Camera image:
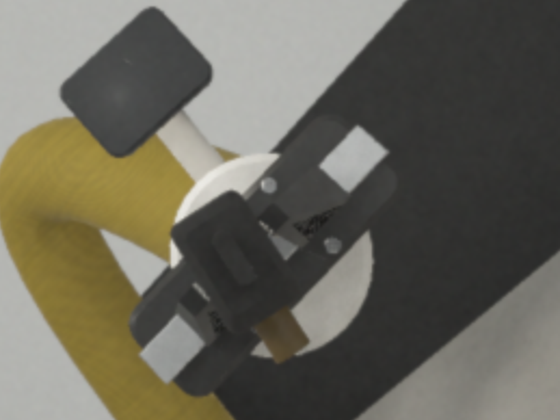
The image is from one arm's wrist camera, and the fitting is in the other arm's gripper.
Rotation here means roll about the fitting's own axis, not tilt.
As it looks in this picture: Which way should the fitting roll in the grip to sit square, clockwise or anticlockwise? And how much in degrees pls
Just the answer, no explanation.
13° anticlockwise
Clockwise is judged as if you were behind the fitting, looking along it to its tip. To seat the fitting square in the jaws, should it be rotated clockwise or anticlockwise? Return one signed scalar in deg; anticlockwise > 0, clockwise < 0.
-13
